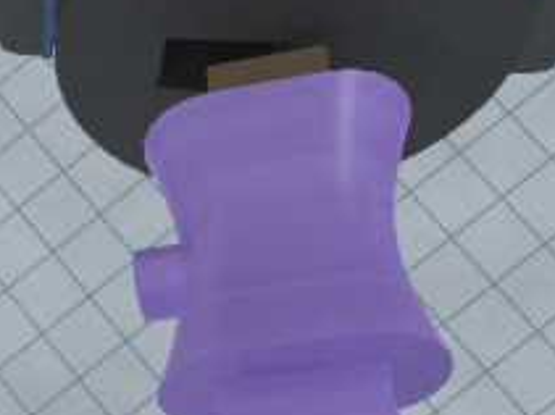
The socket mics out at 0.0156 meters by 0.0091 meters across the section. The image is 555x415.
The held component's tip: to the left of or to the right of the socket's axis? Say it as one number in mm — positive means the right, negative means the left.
5.6
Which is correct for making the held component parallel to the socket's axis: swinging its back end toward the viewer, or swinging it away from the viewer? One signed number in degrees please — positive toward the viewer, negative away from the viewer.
-1
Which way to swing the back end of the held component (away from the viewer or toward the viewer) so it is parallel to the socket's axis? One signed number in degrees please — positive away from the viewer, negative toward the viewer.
1
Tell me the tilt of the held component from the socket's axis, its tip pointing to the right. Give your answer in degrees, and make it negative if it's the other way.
-1
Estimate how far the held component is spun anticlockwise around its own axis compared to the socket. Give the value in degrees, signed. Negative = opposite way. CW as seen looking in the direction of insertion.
17
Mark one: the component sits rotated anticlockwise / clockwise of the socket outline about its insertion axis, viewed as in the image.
anticlockwise
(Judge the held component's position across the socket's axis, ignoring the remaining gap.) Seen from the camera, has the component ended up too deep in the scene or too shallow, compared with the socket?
Too deep
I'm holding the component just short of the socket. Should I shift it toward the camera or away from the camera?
I should shift it toward the camera.
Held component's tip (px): (268, 77)
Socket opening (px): (222, 67)
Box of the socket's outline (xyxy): [157, 39, 291, 93]
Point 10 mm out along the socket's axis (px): (226, 131)
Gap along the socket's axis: 1.1 mm
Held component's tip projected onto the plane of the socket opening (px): (267, 70)
